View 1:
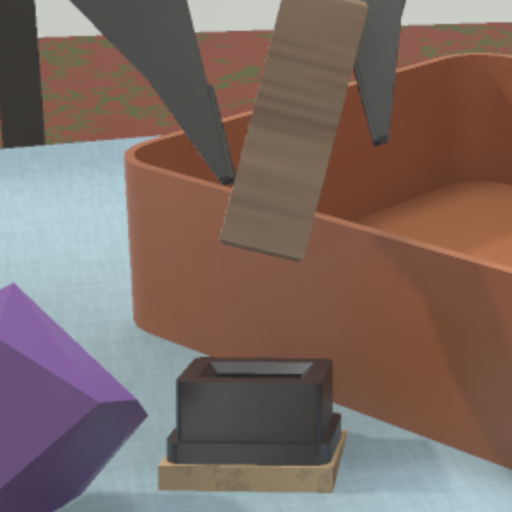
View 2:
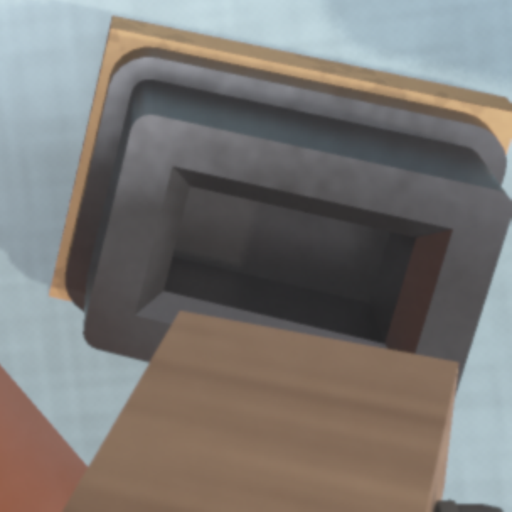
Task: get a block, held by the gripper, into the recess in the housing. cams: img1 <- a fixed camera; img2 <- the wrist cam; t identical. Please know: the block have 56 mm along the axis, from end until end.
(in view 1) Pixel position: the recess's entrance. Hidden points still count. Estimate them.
(256, 369)

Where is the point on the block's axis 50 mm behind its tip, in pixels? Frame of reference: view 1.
(319, 22)

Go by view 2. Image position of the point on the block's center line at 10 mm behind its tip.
(284, 461)

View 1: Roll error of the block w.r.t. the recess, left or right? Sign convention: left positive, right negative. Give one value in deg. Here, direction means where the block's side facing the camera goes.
-10

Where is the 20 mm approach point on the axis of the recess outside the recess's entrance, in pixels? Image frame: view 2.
(315, 372)

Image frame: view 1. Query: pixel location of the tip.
(260, 251)

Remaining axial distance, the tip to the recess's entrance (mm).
25.6 mm

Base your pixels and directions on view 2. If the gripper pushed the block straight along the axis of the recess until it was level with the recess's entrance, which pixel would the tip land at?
(278, 260)

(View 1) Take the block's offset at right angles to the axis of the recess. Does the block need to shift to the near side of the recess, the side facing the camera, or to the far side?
far

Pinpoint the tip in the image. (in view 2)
(311, 390)

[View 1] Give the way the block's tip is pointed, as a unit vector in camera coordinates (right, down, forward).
[-0.25, 0.97, -0.03]

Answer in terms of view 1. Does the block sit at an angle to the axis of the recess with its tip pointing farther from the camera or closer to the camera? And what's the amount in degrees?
closer, 4 degrees

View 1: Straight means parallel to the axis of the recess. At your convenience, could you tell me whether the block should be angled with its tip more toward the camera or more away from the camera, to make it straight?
Away

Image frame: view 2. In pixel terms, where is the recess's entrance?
(289, 273)

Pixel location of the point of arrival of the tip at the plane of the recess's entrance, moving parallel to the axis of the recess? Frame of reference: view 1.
(260, 370)

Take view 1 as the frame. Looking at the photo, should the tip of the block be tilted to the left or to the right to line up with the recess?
To the right.

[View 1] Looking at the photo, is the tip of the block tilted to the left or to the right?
To the left.

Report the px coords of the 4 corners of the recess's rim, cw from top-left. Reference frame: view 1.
(217, 363), (302, 364), (296, 376), (208, 374)

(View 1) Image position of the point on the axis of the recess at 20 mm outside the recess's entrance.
(255, 276)

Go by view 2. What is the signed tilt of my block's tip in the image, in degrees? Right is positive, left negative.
15°

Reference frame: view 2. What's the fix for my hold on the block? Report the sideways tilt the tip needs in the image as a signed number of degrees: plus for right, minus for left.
-15°

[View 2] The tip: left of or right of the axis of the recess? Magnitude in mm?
left, 0.6 mm
